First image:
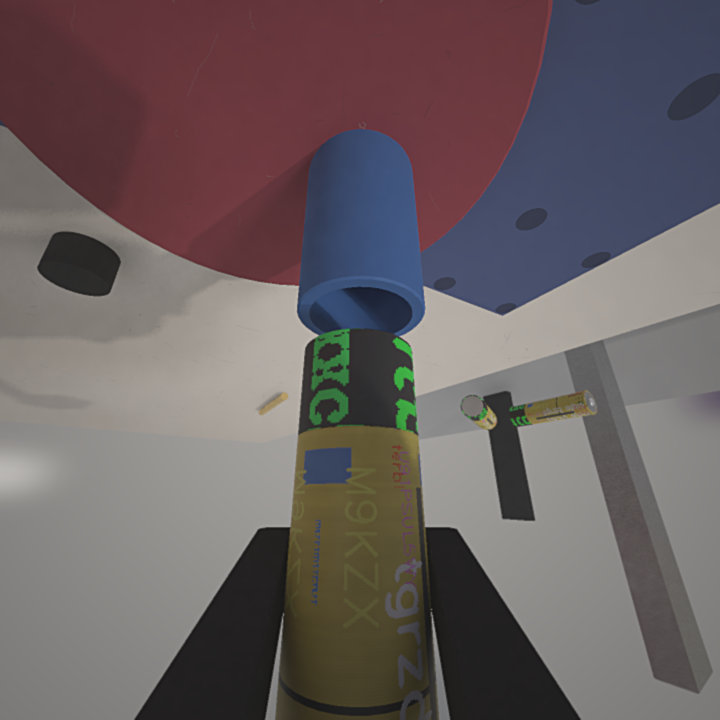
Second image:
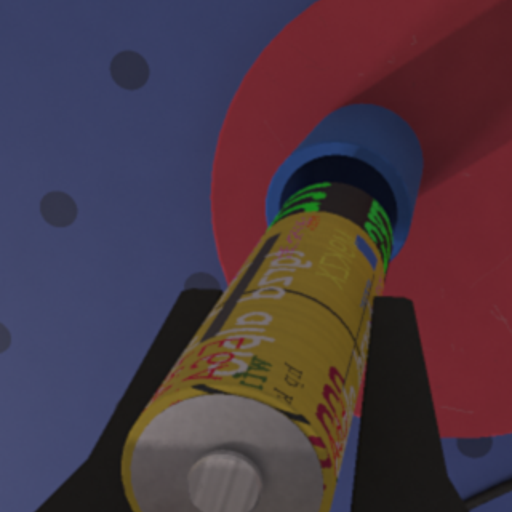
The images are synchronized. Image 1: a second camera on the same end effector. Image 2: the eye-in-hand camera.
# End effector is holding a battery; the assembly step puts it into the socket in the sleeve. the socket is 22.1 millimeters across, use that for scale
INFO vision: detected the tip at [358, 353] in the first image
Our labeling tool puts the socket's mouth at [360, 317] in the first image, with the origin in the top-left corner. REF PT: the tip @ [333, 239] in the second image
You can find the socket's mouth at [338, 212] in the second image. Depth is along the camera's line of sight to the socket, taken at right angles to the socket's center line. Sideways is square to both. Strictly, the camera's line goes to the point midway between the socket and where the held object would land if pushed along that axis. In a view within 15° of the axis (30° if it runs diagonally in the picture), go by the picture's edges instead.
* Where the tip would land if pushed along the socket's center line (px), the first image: [358, 312]
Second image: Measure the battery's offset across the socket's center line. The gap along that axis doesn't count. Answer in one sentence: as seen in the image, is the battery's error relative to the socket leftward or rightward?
Its error is rightward.
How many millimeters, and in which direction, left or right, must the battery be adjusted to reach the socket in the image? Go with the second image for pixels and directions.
1 mm, left
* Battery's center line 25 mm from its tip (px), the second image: [308, 296]
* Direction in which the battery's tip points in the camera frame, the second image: [0.03, -0.27, 0.96]
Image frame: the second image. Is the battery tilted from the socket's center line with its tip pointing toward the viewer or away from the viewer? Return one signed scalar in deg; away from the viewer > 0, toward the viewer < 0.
-1
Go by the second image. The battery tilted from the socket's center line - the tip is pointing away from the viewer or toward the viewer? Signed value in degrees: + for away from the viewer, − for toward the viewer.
-1
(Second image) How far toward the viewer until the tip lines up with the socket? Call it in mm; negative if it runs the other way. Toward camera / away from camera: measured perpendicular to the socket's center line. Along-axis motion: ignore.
+2
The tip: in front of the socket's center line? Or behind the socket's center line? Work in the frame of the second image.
Behind
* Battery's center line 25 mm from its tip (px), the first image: [357, 489]
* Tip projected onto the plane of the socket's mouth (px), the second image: [341, 223]
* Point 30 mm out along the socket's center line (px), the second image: [309, 269]
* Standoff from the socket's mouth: 9 mm
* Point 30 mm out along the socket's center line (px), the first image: [361, 463]
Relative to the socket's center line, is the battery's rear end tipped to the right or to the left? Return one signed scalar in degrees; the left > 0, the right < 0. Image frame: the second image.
-1
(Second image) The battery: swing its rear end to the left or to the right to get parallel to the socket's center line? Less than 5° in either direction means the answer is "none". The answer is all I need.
none
